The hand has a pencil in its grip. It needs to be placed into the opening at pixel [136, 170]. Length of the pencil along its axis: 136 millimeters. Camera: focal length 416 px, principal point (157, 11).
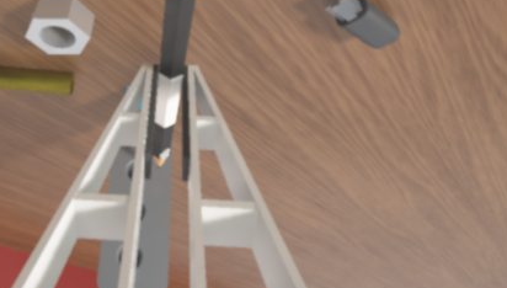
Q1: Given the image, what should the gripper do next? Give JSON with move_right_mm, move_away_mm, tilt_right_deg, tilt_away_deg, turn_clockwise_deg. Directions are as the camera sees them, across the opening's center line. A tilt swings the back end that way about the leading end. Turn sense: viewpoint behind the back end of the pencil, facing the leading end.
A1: {"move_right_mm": -10.2, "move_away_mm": -0.4, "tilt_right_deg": 1, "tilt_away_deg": 0, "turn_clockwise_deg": 0}
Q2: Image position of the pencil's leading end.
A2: (158, 166)
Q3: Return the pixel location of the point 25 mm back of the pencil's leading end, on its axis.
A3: (161, 145)
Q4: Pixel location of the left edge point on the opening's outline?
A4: (127, 169)
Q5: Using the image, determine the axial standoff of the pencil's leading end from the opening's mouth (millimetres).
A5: 7.1
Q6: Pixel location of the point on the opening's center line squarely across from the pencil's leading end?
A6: (137, 165)
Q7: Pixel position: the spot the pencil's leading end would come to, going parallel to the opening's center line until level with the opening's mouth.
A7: (157, 172)
